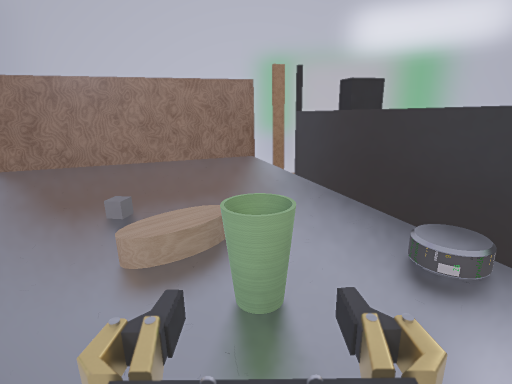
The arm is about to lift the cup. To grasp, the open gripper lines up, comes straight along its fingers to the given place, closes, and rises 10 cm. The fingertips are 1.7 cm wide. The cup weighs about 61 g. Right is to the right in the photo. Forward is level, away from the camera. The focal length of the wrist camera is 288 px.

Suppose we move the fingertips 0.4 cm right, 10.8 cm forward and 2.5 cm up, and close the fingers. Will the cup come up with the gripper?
No
